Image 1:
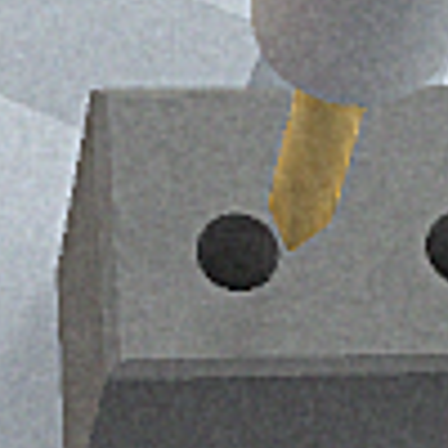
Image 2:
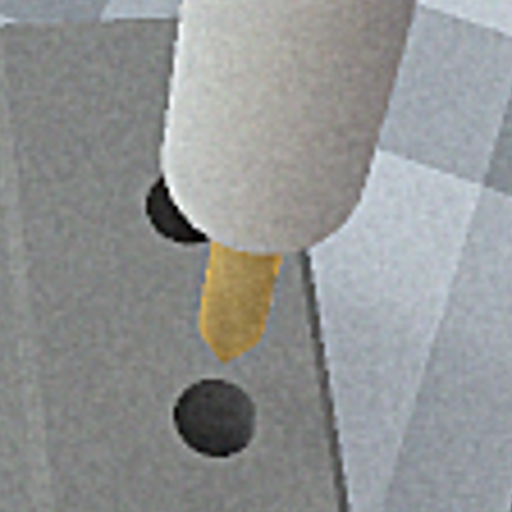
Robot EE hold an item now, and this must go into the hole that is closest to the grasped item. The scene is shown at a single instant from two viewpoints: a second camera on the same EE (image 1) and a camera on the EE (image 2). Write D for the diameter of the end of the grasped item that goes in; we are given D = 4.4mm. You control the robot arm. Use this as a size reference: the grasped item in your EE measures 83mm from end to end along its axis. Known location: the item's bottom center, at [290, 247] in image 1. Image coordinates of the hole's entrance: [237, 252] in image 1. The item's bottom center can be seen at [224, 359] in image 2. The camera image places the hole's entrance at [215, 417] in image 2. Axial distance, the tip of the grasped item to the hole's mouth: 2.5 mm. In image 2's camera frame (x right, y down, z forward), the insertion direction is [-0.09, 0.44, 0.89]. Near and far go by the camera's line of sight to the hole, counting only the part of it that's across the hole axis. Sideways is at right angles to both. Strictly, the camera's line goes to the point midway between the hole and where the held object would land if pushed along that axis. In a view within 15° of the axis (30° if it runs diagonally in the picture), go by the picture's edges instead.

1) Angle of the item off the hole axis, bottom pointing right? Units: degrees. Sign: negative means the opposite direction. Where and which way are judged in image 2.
4

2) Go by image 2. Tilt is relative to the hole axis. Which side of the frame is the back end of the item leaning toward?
Left

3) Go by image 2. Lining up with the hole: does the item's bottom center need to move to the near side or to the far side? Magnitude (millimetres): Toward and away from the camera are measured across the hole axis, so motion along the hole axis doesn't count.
Near side, 3.2 mm

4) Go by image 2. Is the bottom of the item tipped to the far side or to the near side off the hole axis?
Far side

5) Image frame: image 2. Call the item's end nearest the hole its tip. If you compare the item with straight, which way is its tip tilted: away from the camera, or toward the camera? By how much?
Away from the camera, 3 degrees
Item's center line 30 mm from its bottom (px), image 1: [349, 26]
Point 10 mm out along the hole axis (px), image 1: [256, 198]
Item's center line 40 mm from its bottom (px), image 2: [279, 91]
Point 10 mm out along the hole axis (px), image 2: [239, 360]
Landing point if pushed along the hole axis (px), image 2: [218, 373]
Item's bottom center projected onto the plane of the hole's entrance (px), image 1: [285, 260]
